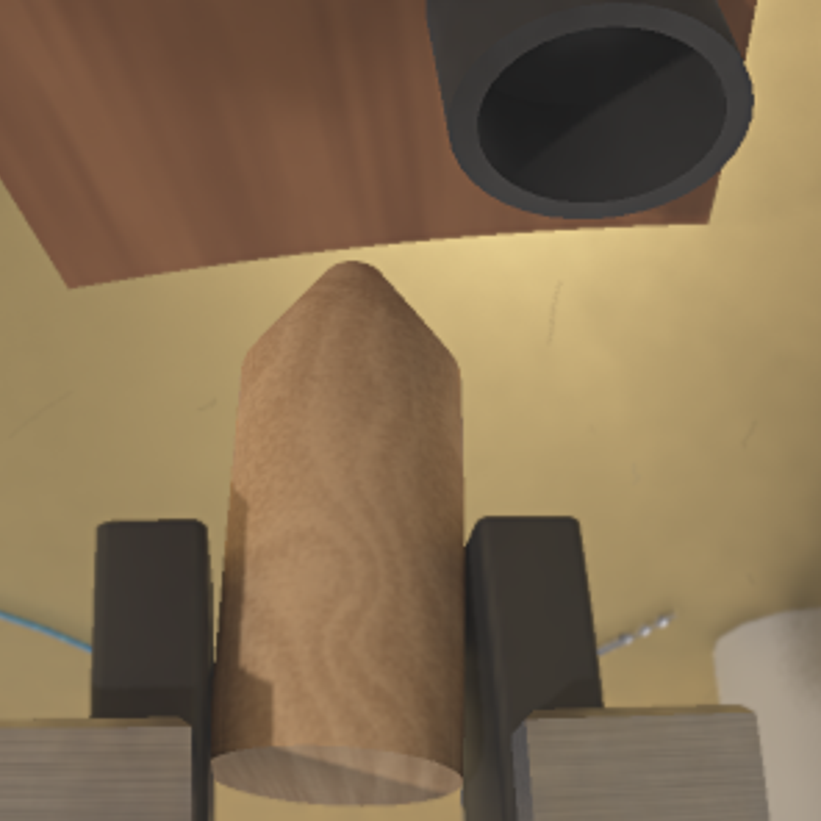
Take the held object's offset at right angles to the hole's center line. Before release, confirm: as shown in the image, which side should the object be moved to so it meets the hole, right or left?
Right
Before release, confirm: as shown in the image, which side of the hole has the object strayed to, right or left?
Left
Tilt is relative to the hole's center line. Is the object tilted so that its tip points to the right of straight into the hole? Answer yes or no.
yes
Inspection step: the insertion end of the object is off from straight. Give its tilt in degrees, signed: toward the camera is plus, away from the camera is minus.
-4.3°
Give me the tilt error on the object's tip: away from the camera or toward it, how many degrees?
Away from the camera, 4.3°
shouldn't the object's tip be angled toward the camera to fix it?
yes
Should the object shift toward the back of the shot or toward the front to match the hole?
Toward the front
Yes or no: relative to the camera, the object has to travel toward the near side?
Yes
